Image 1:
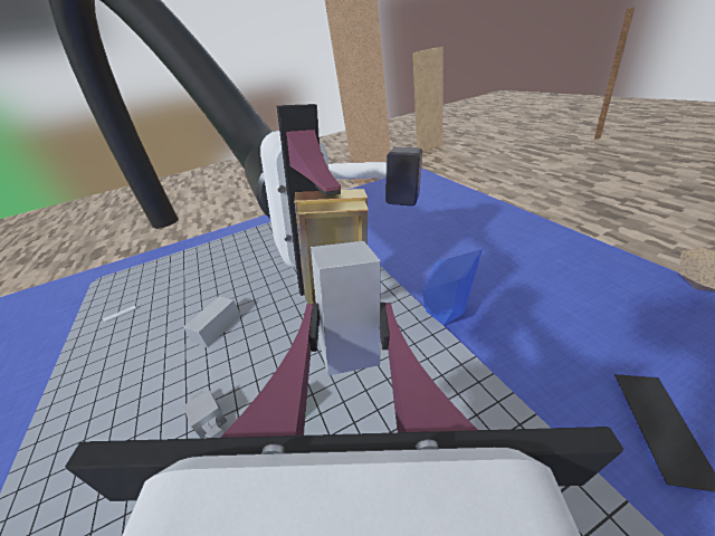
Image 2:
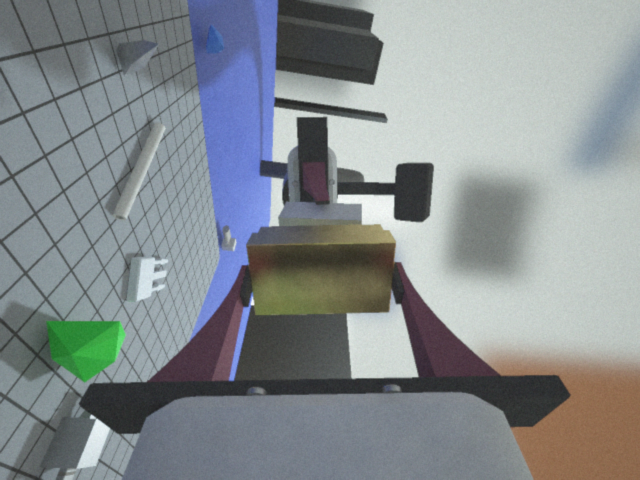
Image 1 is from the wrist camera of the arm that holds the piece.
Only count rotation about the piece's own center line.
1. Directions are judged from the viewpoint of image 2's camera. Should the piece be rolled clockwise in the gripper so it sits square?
no
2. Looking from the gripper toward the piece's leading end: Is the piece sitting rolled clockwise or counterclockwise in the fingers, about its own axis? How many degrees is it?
2 deg counterclockwise
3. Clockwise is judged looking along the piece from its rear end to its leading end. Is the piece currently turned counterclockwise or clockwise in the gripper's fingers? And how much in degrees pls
2 deg counterclockwise
